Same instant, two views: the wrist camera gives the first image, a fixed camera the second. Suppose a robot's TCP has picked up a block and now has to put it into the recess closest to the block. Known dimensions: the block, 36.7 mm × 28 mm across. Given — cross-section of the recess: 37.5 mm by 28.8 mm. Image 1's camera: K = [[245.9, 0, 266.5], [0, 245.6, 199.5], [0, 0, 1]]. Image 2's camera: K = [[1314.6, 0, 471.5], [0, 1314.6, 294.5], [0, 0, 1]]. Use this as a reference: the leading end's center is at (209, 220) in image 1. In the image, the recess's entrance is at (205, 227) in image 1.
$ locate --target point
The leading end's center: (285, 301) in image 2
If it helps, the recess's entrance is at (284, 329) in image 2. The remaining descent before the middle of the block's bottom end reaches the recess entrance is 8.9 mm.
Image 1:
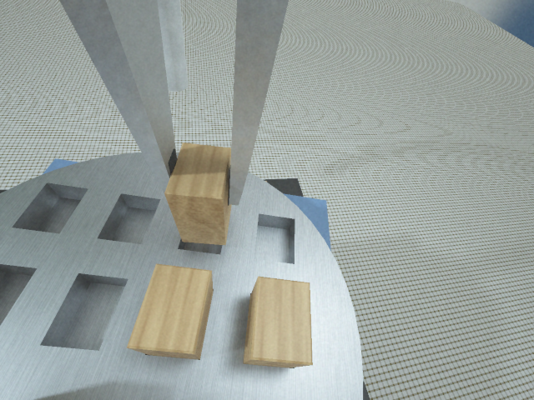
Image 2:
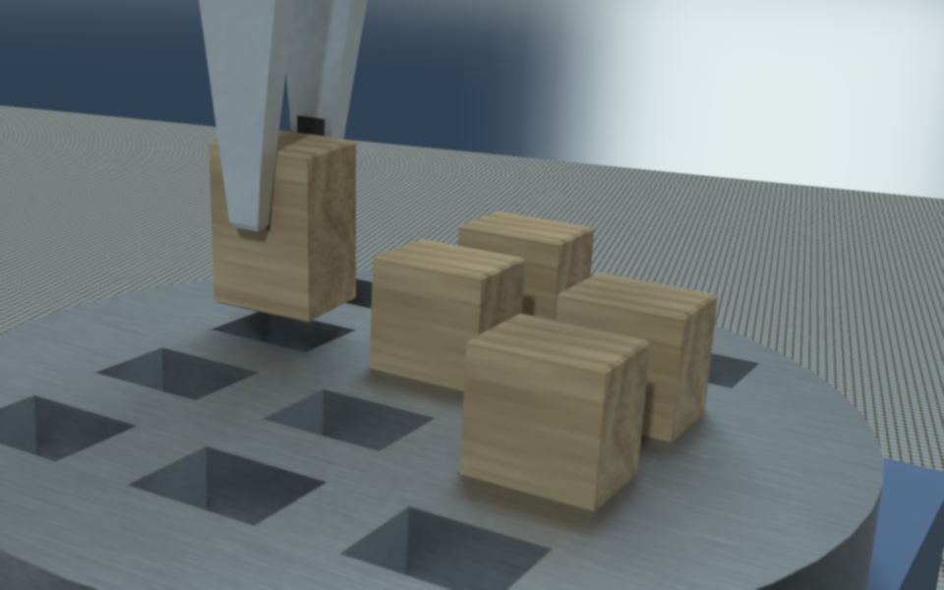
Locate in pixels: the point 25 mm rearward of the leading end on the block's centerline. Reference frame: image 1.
(206, 199)
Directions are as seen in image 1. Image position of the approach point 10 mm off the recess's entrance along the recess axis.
(204, 220)
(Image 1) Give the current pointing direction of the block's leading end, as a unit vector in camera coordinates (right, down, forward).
[-0.11, 0.58, 0.80]
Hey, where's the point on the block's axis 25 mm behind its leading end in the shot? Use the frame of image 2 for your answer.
(284, 227)
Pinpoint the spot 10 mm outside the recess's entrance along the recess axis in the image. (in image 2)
(284, 300)
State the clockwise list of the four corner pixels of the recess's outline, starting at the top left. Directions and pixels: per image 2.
(210, 329), (265, 308), (356, 330), (305, 352)
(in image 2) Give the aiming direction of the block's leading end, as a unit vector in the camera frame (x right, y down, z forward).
[-0.03, 0.95, 0.32]
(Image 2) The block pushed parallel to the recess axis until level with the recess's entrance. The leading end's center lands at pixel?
(285, 326)
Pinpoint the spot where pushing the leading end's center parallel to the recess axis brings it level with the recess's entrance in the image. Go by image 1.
(209, 226)
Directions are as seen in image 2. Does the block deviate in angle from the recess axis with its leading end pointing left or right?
right
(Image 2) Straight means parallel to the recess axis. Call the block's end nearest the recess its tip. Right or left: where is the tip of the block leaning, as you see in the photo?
right
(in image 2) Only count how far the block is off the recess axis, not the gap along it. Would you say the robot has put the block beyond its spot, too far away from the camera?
Yes
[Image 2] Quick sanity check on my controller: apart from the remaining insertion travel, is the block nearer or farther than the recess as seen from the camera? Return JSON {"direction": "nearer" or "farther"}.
{"direction": "farther"}
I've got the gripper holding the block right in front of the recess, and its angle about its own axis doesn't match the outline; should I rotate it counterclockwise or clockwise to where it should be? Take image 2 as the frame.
Rotate it 1.8° clockwise.
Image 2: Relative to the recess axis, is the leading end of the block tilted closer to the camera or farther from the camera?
farther
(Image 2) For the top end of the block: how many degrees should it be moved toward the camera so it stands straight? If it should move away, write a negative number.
-2.4°
